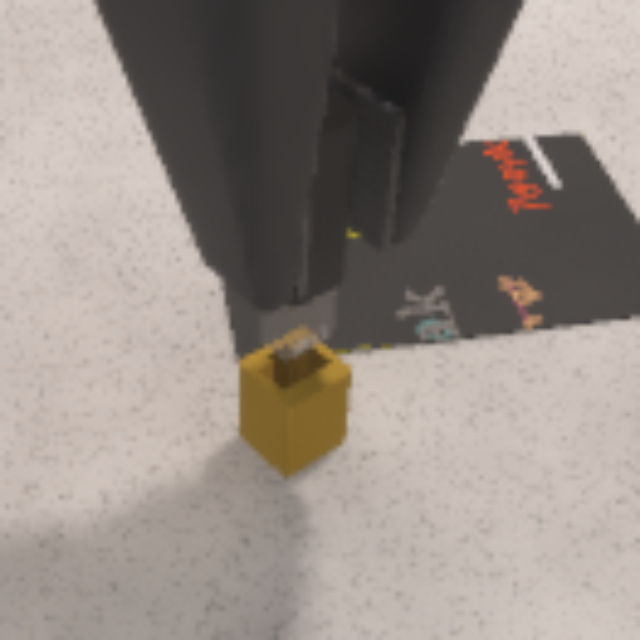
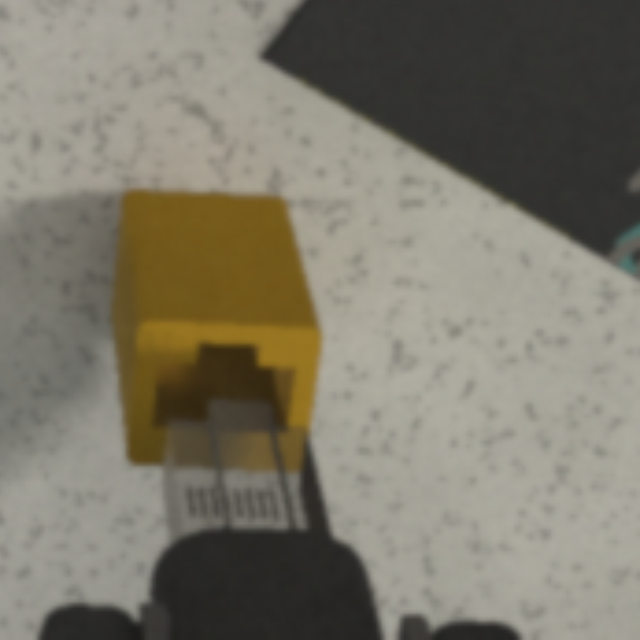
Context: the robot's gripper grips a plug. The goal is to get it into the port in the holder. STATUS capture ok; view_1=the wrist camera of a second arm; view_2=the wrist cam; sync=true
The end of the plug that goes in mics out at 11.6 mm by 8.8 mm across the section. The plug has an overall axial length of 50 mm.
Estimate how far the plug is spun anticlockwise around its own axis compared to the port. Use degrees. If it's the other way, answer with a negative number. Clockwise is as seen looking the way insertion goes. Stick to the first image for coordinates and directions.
0
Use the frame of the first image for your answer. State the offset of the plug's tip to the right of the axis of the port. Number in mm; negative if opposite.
0
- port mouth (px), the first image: [295, 366]
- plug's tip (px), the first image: [297, 339]
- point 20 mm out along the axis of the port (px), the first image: [299, 287]
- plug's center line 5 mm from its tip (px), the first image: [298, 320]
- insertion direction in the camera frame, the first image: [0.02, 0.79, 0.61]
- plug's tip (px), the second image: [233, 452]
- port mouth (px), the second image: [223, 398]
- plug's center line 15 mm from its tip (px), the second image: [257, 584]
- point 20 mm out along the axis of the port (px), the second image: [253, 564]
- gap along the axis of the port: 7 mm
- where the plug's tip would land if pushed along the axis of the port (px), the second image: [223, 398]
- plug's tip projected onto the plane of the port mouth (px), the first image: [296, 366]
